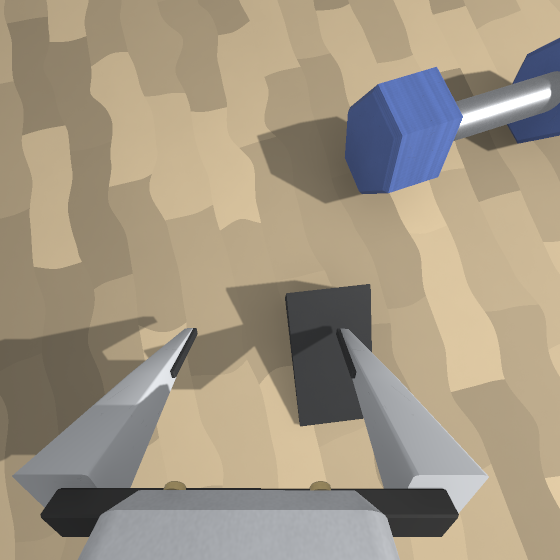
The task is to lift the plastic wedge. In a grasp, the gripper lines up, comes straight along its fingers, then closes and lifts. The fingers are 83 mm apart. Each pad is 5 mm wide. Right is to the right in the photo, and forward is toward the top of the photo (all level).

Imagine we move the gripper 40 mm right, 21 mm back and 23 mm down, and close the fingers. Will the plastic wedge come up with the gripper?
Yes

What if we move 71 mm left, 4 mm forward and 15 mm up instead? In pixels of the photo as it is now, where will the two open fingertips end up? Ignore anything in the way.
(53, 324) and (209, 325)

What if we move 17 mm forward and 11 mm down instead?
(205, 303) and (330, 303)
